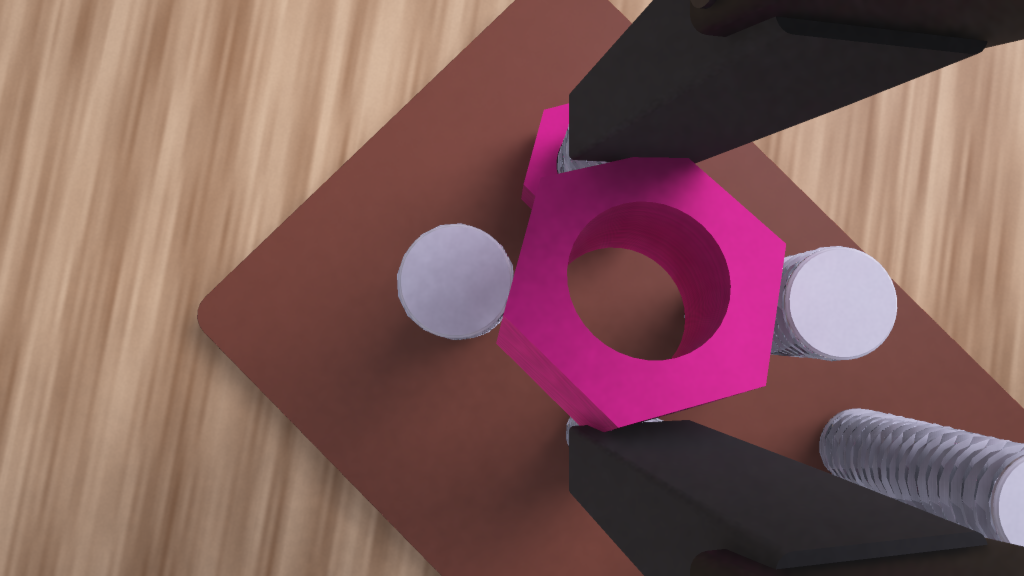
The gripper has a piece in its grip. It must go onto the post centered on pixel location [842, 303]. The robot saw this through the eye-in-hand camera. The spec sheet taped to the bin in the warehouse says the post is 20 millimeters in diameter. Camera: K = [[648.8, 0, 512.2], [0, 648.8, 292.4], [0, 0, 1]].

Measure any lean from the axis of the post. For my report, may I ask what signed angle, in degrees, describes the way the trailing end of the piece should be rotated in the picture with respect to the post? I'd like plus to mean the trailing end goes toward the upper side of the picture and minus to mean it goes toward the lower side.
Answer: -12°

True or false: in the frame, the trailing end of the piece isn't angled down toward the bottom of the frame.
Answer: True

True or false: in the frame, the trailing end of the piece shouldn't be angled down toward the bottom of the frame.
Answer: False

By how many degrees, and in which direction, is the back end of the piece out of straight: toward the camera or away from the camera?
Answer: 4°, away from the camera

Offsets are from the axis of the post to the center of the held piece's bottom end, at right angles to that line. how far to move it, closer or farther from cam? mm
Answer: farther, 40.5 mm
